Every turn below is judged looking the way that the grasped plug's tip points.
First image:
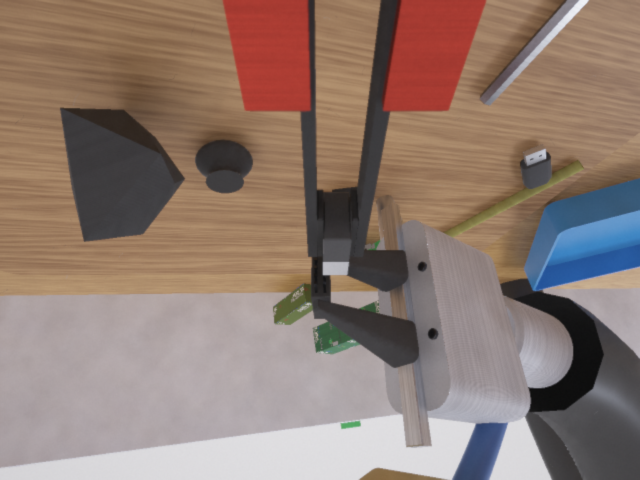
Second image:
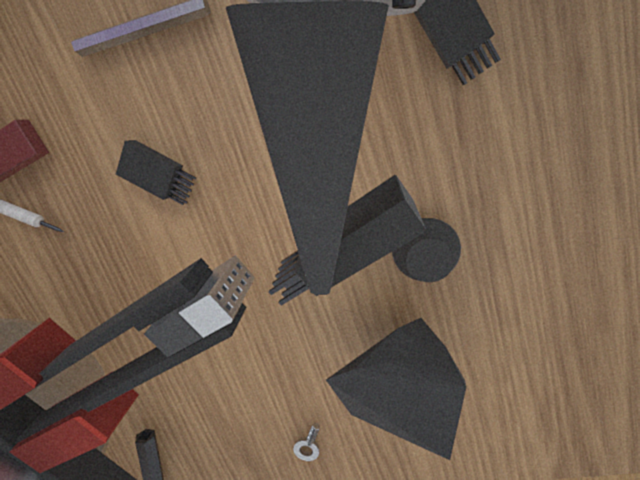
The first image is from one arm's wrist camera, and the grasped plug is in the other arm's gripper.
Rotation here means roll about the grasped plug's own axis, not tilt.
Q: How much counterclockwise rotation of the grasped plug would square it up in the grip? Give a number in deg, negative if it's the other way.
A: 0

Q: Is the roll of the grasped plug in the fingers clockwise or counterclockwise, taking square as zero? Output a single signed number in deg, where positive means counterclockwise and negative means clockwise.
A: 0
